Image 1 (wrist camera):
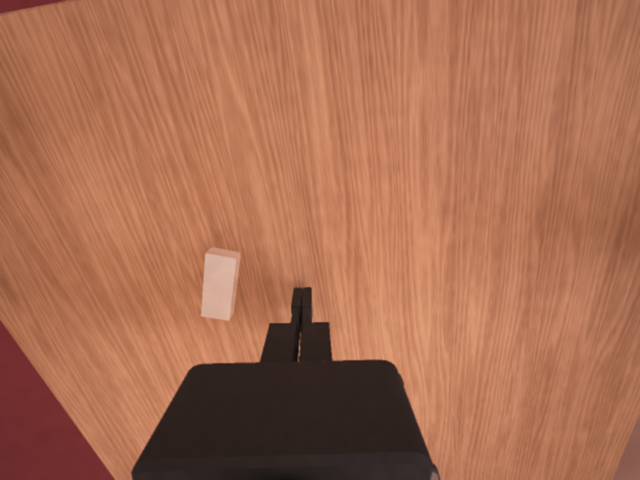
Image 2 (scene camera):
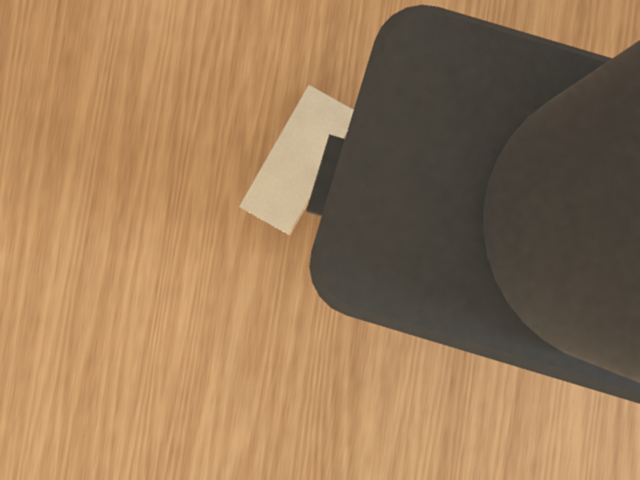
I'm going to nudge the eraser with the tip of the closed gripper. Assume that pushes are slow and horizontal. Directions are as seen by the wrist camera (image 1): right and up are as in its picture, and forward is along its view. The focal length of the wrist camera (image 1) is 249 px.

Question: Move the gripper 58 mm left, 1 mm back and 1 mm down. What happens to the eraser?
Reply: It slides, and turns clockwise by about 30° (seen from above).
